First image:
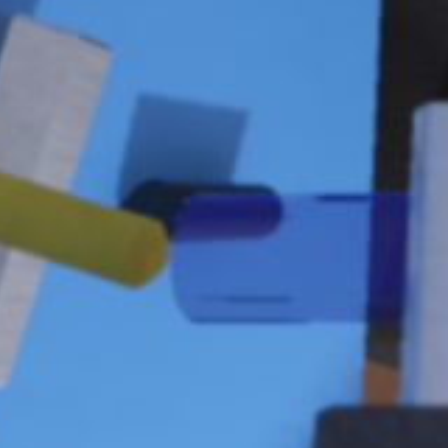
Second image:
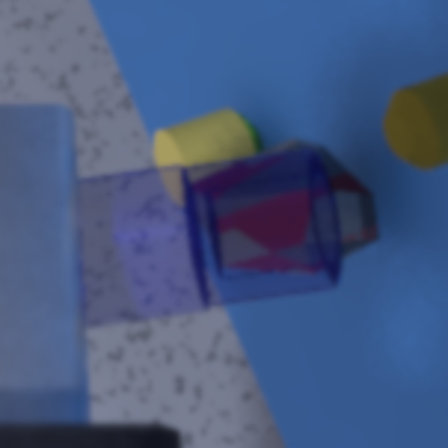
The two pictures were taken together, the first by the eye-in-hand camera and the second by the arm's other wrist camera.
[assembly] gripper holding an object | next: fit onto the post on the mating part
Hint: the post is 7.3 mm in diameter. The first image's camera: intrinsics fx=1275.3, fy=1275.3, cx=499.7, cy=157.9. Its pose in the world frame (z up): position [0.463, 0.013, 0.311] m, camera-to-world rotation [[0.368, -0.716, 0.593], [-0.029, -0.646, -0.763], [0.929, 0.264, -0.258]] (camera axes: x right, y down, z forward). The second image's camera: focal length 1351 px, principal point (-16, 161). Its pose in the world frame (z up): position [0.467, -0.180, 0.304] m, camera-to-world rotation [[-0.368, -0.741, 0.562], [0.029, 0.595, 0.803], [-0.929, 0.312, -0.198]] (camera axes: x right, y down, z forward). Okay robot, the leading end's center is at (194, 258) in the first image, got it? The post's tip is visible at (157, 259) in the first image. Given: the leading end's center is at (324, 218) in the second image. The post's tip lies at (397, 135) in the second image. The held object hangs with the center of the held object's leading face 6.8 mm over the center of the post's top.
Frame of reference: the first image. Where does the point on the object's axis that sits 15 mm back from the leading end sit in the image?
(348, 258)

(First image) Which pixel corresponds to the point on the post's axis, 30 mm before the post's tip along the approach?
(430, 349)

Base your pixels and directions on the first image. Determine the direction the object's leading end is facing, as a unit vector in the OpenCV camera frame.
[-0.99, 0.01, 0.15]

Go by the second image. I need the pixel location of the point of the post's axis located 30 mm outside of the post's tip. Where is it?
(67, 252)

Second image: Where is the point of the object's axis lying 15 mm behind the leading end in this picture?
(149, 243)

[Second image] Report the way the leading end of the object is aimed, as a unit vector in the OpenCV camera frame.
[0.99, -0.15, -0.05]

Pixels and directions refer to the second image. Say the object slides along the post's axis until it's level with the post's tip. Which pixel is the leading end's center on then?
(394, 192)

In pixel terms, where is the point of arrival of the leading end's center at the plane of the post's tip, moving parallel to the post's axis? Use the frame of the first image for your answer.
(133, 238)

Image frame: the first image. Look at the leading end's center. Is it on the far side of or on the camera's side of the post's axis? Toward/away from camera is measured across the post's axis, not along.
camera's side

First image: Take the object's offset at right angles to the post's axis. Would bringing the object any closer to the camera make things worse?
Yes

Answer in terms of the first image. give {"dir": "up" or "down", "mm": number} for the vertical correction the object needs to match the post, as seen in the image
{"dir": "down", "mm": 1.2}

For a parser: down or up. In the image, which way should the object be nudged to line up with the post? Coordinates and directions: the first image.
down

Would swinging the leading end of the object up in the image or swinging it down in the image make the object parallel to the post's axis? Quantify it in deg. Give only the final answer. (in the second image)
11 degrees up
